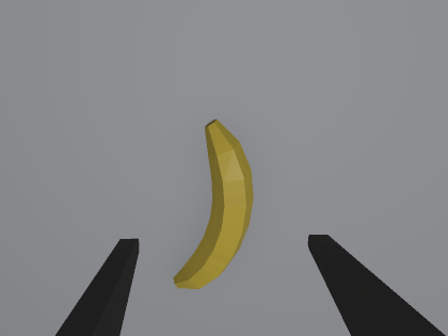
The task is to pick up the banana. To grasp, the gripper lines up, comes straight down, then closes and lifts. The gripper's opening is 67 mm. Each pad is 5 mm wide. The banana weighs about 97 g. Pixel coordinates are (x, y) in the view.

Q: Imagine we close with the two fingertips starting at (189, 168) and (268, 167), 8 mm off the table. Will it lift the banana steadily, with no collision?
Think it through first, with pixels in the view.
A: Way in: clear.
The fingers overlap it by 21 mm from their tips.
Width at the pads: 34 mm
Once gripped, the pads press on it about 5° from head-on.
Weight: about 97 g
Center of mass: (220, 219), 46 mm horizontally from the middle of where it's gripped
The pads can hold that.
Answer: Yes
